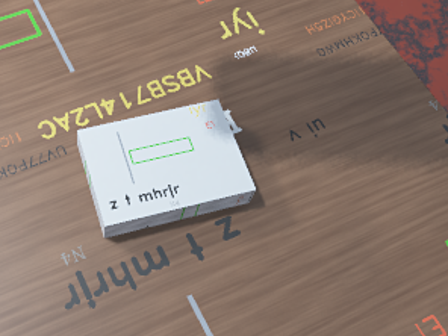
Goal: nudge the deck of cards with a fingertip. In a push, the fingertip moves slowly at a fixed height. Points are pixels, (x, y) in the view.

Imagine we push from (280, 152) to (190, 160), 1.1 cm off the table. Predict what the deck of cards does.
It slides along with almost no turn.
